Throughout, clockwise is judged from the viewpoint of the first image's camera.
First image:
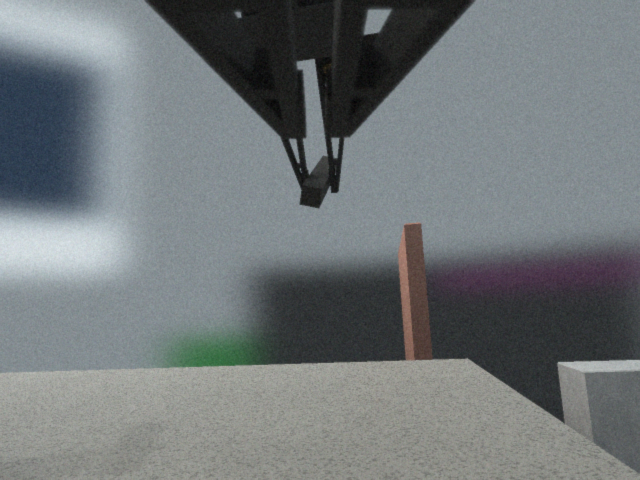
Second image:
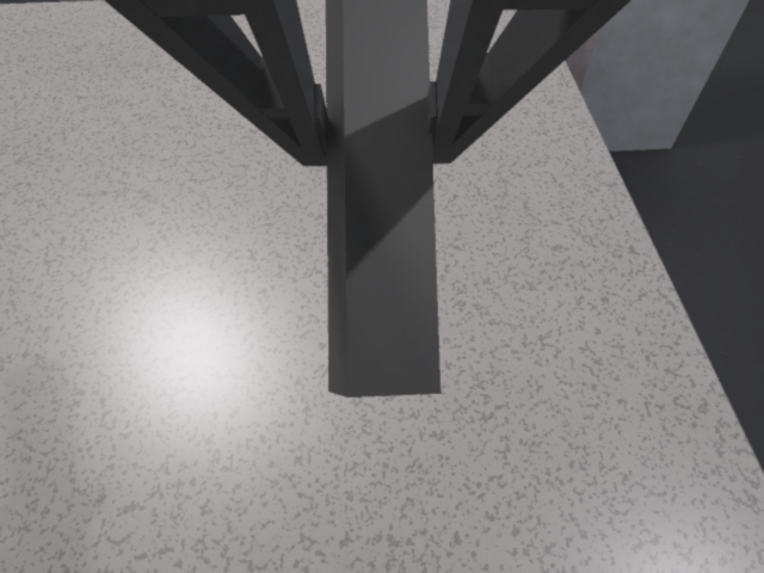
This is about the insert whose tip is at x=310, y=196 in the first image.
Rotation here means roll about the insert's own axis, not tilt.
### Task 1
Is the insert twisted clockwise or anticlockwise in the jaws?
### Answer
Clockwise
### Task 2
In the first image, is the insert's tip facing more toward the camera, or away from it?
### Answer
Toward
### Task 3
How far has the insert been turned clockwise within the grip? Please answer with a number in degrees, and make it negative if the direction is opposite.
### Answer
17
